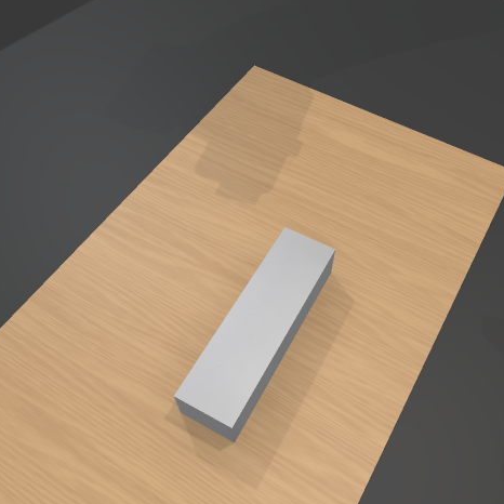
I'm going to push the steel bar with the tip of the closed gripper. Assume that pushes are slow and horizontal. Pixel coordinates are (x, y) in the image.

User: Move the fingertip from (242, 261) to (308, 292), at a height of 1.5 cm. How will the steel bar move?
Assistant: It slides, and turns clockwise by about 30° (seen from above).
